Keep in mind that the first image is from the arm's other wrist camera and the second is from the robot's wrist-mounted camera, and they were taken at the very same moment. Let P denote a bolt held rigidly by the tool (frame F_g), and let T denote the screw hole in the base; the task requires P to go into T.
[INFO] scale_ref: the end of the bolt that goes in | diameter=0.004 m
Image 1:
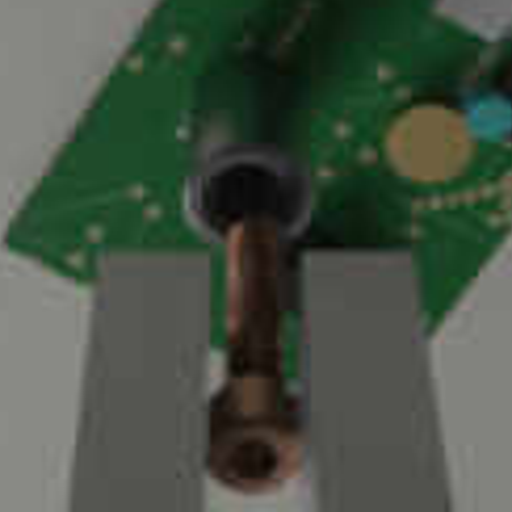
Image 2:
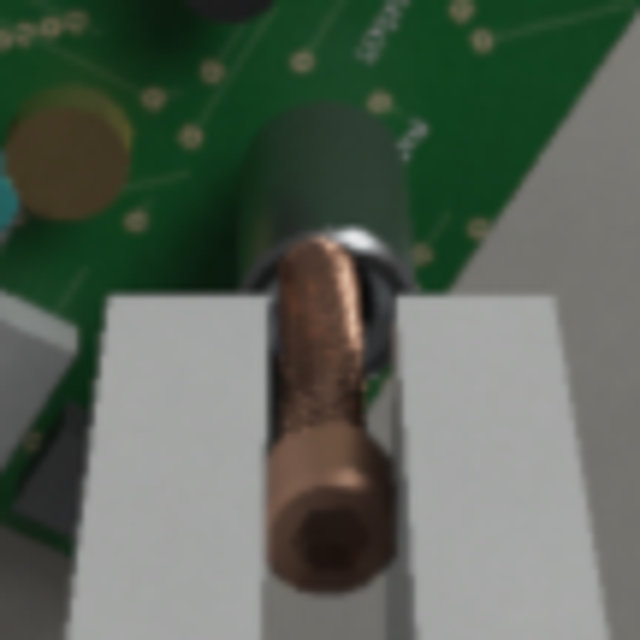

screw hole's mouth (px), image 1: x=248, y=202
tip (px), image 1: x=257, y=236
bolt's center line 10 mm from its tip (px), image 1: x=255, y=346
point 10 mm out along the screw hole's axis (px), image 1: x=248, y=304
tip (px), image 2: x=316, y=271
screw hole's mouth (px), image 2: x=327, y=315
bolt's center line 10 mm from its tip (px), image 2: x=323, y=403
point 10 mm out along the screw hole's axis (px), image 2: x=332, y=457
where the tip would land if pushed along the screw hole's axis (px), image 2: x=315, y=269
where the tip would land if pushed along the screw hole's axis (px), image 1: x=257, y=234
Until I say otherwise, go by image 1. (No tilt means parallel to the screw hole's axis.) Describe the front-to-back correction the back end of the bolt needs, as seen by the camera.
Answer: Leaning toward the camera
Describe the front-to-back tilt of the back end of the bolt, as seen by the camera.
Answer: Leaning away from the camera
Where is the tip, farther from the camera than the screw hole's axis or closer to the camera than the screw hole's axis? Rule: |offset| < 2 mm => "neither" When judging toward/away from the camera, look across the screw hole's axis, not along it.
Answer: farther
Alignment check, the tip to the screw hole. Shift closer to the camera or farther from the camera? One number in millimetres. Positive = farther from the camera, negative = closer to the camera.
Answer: -2.7
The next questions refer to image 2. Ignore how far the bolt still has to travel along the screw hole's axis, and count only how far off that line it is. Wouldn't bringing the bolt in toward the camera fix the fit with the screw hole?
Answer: No
